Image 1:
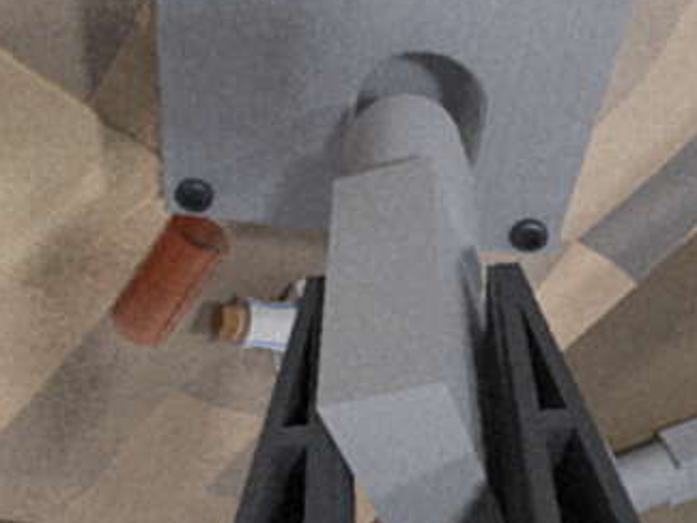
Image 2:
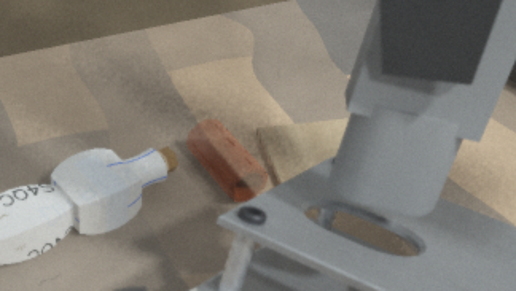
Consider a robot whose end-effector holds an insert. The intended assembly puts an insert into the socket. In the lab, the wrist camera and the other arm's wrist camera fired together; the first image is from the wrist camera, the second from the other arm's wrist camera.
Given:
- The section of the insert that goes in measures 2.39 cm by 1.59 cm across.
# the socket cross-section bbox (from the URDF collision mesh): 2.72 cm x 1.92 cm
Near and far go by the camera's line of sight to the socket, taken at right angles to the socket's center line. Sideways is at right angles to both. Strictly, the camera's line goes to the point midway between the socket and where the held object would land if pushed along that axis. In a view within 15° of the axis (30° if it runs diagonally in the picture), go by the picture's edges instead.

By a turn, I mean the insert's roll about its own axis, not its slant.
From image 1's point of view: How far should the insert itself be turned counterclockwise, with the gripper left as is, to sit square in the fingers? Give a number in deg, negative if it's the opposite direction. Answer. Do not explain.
-14
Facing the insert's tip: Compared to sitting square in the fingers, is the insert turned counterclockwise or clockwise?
Clockwise
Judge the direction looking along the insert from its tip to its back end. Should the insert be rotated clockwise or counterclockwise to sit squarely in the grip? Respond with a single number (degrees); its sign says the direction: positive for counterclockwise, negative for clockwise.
14
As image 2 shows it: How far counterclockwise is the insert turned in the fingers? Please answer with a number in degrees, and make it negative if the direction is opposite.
14
